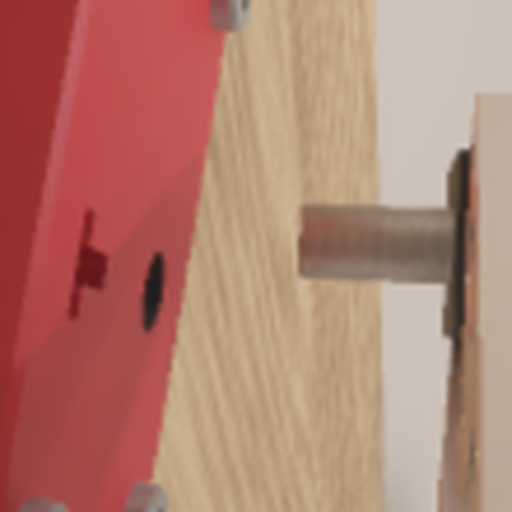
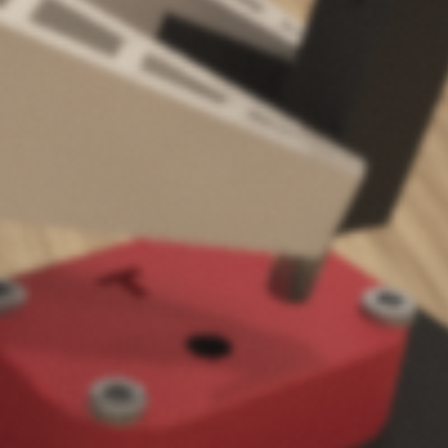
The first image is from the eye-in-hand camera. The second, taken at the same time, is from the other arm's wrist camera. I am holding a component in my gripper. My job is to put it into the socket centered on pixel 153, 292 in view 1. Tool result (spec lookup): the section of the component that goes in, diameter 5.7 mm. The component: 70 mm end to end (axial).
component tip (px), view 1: (299, 240)
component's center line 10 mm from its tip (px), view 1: (434, 246)
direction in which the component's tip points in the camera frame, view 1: [-1.00, -0.04, 0.08]
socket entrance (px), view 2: (209, 346)
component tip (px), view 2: (287, 291)
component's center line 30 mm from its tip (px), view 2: (377, 52)
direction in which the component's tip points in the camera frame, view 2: [-0.17, 0.73, 0.66]
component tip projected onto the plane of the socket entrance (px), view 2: (275, 356)
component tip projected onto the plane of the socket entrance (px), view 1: (182, 224)
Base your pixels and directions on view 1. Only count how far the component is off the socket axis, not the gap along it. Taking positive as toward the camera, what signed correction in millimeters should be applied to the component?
+6.0 mm
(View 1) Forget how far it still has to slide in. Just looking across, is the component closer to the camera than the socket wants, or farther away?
farther away
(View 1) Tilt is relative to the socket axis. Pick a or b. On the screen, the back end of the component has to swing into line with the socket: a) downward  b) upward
a
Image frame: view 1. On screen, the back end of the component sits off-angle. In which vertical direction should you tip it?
Down
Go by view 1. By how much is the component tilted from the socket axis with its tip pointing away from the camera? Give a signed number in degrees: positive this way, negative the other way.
-7
